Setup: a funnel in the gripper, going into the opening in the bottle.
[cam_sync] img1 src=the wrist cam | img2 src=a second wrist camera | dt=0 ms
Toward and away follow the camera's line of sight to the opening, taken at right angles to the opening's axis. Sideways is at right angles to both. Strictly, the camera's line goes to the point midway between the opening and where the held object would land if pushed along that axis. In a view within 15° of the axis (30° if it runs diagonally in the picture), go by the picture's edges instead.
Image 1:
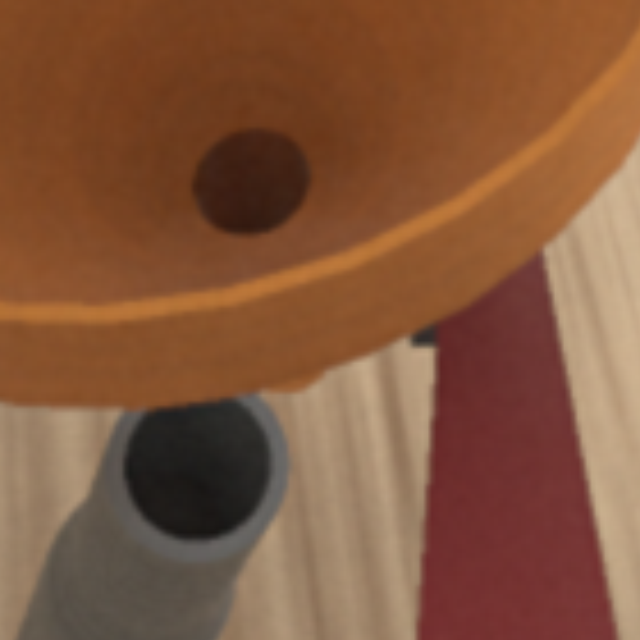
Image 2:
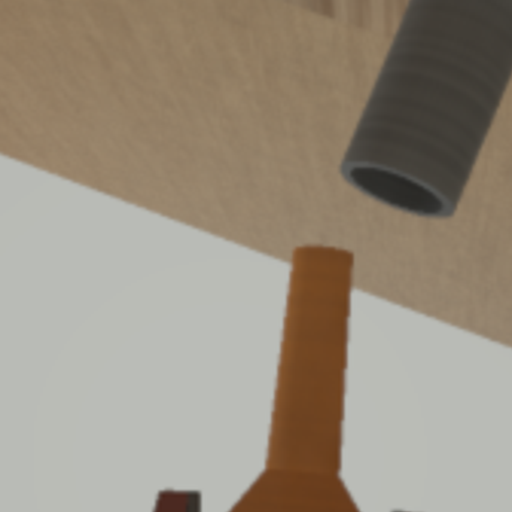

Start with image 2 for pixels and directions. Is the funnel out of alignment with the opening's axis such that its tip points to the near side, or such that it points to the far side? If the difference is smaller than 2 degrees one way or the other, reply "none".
none
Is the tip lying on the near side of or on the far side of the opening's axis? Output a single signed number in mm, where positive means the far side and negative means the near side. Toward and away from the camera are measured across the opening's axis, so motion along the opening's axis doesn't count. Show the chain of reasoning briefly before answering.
Image 2: tip at [323, 252], opening at [396, 190]
Image 1: tip at [288, 346], opening at [198, 463]
Let g be the gap along the axis, d the offset away from image 2's camera, and s the offset to the right in image 2
s ≈ -6.0 mm
In image 2 it looks 11.6 mm out along the axis: 0.96 g + 0.29 d + 0.01 s = 11.6
In image 1 it looks 11.8 mm out along the axis: 0.36 g + 0.85 d - 0.39 s = 11.8
Solving: g = 10.1 mm, d = 6.9 mm
=> 6.9
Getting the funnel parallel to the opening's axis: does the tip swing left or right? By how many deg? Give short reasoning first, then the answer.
Tip at [323, 252]
30 mm back along its center line: [303, 464]
If it were straight, that would be at [240, 448]
The difference has a component of 63.8 px right
At about 7.14 px/mm, that's 63.8 / 7.14 = 8.9 mm
Its back end leans asin(8.9 / 30) = 17° that way, so its tip points left
=> right, 17 degrees
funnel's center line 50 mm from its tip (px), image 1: [222, 50]
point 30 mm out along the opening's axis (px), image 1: [265, 328]
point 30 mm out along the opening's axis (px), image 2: [310, 394]
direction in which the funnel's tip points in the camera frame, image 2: [0.10, -1.00, 0.03]
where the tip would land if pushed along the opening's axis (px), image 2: [350, 187]
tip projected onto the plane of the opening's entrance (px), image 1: [266, 389]
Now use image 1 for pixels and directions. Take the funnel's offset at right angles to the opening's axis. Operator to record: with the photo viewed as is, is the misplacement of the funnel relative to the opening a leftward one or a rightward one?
Rightward
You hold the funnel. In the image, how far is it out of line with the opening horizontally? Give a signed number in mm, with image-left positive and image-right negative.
-2.4 mm
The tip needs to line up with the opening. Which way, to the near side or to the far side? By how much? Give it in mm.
near side, 8.8 mm
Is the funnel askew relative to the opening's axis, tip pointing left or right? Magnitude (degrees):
right, 16 degrees
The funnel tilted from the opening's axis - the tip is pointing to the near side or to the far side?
far side
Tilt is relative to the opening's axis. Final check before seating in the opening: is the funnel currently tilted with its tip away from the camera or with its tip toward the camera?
It is tilted with its tip 7° away from the camera.
